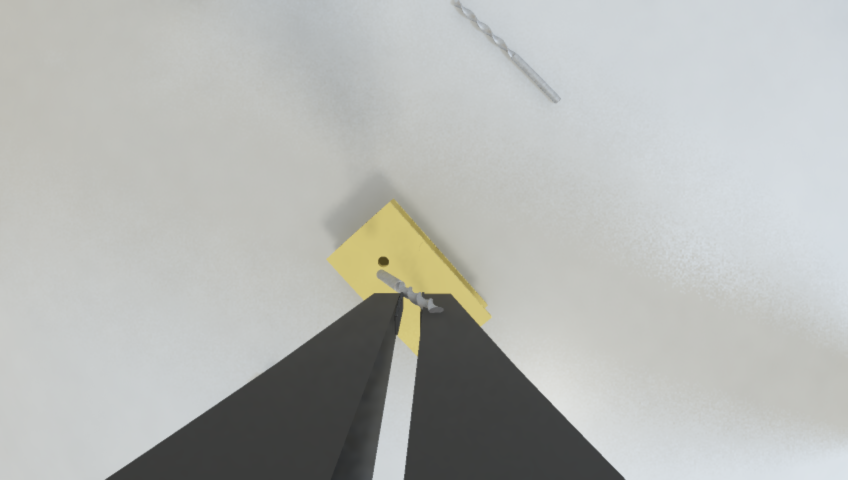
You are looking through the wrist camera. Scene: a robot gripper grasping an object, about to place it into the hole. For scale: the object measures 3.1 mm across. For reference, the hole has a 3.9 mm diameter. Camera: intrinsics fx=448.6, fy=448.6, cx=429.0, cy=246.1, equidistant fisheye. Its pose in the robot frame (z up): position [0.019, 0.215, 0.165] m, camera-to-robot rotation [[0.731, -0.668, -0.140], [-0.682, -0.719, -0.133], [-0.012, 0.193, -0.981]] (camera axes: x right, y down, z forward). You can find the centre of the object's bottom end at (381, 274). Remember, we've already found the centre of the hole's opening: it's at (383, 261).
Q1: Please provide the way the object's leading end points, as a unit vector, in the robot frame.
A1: [-0.31, 0.14, -0.94]

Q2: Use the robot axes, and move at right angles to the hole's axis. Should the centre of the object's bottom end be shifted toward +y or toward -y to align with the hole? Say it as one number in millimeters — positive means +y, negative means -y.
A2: 1

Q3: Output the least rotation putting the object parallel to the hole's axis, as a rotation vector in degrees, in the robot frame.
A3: [-8, -18, 0]

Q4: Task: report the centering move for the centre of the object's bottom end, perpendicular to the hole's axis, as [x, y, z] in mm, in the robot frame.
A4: [-0.5, 0.9, 0.0]

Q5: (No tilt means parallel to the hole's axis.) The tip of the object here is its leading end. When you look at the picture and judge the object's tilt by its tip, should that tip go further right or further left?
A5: The tip should go further right.

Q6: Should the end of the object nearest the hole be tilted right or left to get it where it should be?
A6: right

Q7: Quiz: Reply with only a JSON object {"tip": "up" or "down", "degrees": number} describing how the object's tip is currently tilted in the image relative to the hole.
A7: {"tip": "down", "degrees": 6}

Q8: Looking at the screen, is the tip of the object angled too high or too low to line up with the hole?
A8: Too low
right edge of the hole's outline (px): (389, 261)
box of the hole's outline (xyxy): [377, 256, 389, 267]
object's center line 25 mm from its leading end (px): (401, 287)
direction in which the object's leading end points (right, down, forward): [-0.31, -0.08, 0.95]

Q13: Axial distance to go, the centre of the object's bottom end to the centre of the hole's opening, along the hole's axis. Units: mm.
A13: Unclear from nearly end-on: roughly 11 to 27 mm. A side view would help.
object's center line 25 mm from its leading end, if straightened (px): (369, 298)
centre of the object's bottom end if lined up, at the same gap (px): (377, 273)
